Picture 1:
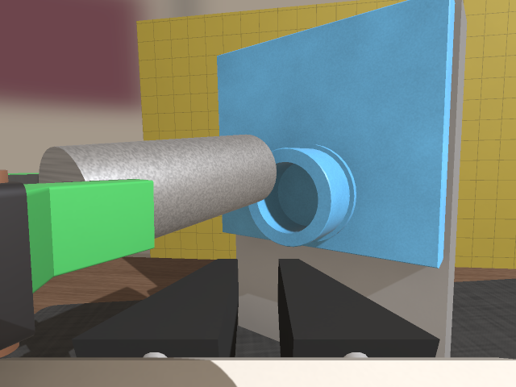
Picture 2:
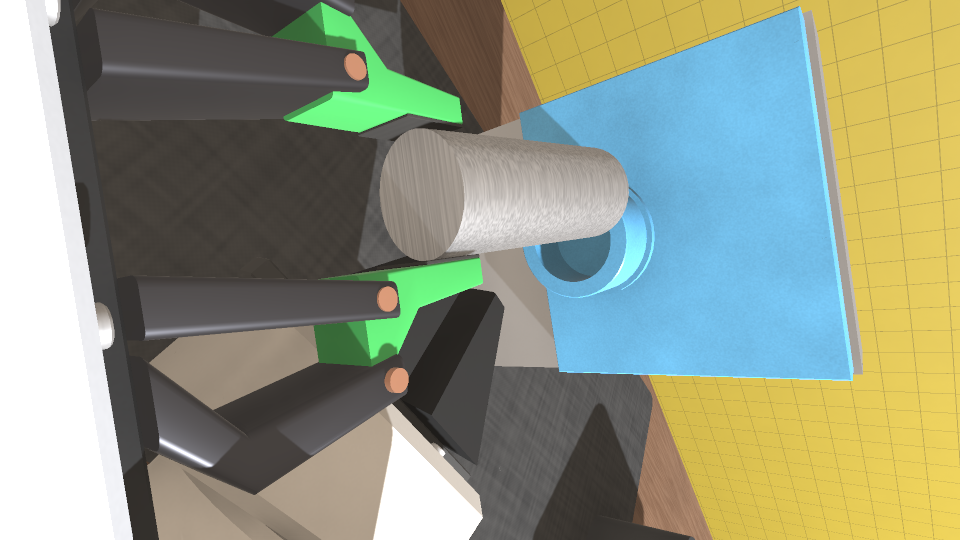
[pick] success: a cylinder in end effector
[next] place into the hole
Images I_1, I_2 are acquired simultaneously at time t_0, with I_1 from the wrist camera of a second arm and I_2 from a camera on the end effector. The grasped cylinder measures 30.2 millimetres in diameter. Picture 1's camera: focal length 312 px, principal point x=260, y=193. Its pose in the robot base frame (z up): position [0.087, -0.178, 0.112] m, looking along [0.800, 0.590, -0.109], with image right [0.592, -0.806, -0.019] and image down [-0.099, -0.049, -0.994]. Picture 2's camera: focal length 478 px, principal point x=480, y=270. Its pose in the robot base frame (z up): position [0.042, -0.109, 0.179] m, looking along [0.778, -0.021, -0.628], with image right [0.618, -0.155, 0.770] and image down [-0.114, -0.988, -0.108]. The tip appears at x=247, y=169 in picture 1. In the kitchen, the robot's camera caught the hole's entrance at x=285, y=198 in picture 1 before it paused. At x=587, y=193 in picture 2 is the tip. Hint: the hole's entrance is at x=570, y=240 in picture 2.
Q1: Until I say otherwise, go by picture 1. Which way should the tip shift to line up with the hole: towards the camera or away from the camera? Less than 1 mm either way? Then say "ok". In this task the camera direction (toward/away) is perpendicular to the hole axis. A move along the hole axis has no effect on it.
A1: towards
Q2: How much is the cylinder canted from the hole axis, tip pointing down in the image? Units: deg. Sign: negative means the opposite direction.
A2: -5.1
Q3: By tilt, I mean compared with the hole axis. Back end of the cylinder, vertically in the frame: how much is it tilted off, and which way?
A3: 5.1°, down
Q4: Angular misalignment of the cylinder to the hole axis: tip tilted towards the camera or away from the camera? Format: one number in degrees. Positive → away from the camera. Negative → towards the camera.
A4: -0.6
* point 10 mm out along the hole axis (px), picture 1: x=272, y=200
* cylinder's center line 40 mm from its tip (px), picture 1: x=174, y=184
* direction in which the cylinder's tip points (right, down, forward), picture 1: [0.59, -0.19, 0.79]
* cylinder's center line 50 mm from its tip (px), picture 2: x=489, y=194
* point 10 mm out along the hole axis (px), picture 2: x=557, y=242
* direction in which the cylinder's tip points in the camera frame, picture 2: [0.68, -0.13, 0.72]
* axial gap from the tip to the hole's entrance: 7 mm
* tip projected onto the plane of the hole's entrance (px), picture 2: x=596, y=193
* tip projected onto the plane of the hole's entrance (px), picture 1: x=257, y=168
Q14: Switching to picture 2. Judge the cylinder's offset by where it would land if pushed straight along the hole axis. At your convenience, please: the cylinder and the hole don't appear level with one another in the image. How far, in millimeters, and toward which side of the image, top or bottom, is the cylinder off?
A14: Toward the top, 16 mm
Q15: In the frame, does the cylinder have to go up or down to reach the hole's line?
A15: It has to go down in the frame.
